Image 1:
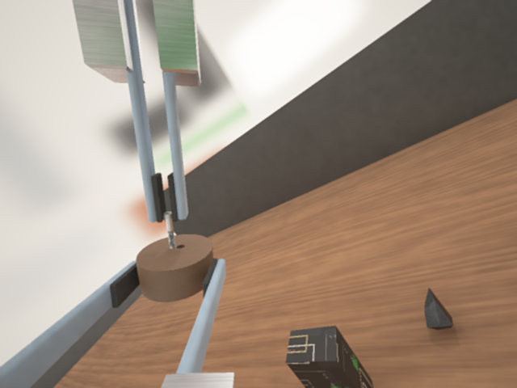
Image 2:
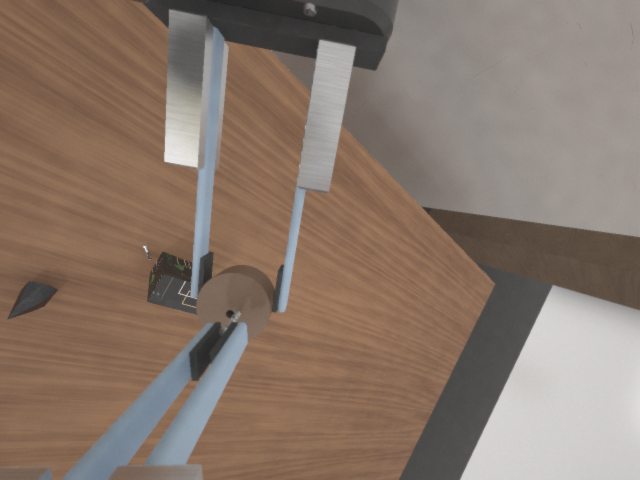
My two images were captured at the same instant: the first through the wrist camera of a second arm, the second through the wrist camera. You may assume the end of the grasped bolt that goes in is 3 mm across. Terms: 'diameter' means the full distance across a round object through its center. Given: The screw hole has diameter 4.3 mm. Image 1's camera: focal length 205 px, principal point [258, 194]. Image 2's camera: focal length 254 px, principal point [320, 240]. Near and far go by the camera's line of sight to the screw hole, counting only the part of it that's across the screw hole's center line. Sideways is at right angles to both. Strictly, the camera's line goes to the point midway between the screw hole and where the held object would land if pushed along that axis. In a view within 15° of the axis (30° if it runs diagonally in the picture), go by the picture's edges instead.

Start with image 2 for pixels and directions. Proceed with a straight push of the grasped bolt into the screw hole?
Not yet. Shift the grasped bolt 3.7 mm to the left. Then guide it straight in.
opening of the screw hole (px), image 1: [180, 246]
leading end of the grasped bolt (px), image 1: [173, 247]
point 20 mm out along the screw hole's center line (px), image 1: [176, 210]
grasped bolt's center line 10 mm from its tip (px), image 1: [170, 229]
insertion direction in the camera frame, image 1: [0.01, 0.97, 0.25]
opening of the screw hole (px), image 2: [230, 314]
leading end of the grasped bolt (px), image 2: [237, 313]
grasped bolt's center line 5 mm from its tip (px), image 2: [234, 318]
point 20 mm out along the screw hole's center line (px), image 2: [213, 334]
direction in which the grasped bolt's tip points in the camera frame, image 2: [-0.03, -0.14, 0.99]
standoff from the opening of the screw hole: 0.2 mm
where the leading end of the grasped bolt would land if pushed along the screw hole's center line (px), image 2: [237, 313]
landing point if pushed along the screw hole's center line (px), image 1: [173, 247]
